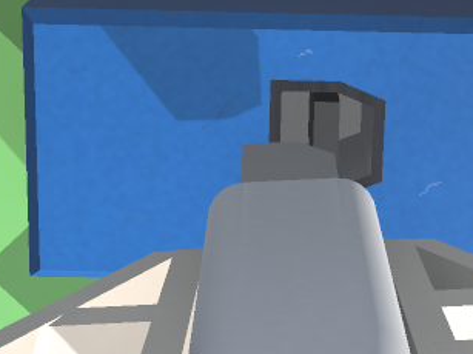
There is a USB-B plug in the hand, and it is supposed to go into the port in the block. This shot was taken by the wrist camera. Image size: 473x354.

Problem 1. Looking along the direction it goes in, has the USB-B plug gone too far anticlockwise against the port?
Yes

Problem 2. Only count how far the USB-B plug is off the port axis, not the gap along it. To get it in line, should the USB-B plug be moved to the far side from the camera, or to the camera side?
To the camera side, 1.9 mm.

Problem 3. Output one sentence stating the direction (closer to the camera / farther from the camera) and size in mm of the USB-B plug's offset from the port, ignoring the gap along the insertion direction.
The USB-B plug is 1.9 mm farther from the camera.

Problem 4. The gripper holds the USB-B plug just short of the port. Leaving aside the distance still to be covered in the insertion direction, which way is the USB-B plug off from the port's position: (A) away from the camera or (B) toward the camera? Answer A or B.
A

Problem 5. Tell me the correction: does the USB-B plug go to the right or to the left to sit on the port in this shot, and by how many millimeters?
To the right, 3.4 millimeters

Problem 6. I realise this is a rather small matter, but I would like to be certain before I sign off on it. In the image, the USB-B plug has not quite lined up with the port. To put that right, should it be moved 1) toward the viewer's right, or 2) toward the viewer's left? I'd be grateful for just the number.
1
